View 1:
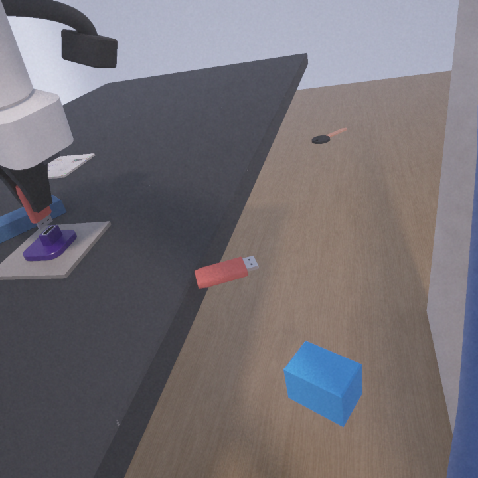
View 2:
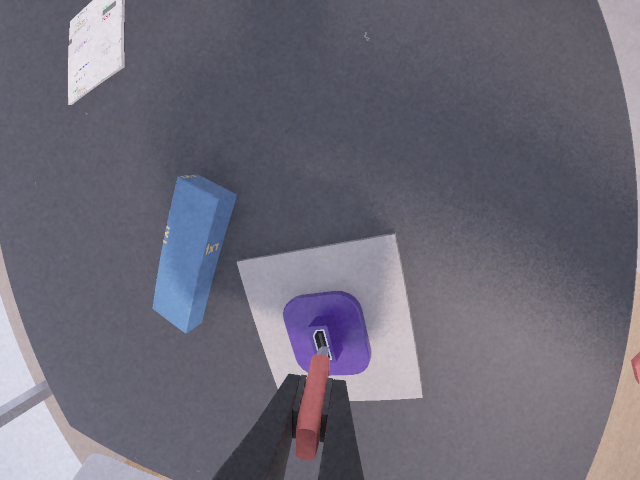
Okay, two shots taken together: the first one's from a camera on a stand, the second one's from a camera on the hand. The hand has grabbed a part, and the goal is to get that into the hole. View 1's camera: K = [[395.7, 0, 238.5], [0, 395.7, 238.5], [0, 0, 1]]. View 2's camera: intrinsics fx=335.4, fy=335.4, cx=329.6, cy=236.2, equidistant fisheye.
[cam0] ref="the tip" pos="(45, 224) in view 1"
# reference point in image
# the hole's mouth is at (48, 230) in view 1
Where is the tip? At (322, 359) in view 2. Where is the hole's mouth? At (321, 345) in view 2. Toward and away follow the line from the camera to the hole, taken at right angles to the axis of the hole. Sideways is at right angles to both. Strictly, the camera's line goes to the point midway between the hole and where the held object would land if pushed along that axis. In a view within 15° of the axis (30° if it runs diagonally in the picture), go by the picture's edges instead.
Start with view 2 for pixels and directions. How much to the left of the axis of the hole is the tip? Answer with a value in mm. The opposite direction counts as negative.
-3.4
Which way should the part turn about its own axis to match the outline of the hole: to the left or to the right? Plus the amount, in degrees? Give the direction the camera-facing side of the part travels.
19° left
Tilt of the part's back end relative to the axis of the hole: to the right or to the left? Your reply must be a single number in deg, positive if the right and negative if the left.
+13
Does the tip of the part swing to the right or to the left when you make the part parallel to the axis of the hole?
right
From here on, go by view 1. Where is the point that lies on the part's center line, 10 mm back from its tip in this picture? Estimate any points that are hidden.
(41, 216)
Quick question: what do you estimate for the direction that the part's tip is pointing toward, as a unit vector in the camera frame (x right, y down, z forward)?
[0.02, 0.74, 0.67]
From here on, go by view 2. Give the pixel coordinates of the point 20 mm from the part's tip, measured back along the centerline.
(316, 391)
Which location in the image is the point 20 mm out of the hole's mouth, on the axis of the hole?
(305, 369)
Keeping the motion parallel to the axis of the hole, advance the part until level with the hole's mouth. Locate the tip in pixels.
(328, 349)
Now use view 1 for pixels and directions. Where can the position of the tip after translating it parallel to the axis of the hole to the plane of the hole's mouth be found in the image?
(48, 231)
